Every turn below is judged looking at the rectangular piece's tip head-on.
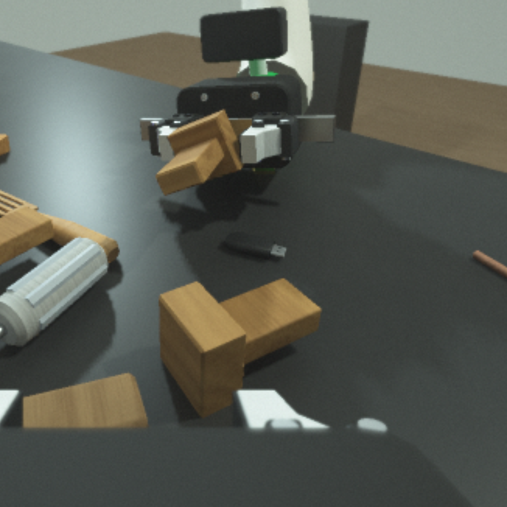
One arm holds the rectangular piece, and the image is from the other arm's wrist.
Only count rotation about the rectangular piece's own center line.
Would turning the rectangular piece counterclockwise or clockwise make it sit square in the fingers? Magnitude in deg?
20° clockwise
